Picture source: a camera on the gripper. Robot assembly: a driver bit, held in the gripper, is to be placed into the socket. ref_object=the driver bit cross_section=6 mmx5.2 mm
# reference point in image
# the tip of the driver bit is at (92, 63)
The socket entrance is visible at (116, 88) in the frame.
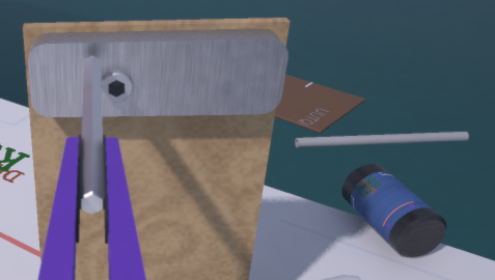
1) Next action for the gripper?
Shift the driver bit 7.5 mm right and 10.3 mm to the far side. Then slide it straight in.
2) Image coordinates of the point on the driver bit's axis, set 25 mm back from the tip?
(92, 98)
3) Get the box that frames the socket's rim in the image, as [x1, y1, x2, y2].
[108, 80, 125, 96]
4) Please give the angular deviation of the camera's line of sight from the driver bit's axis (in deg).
23.0
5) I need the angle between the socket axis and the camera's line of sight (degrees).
25.5
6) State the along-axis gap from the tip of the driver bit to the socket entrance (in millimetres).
2.3
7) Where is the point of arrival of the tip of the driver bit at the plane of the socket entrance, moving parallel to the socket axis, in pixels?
(92, 60)
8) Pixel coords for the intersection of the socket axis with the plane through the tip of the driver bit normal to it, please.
(116, 91)
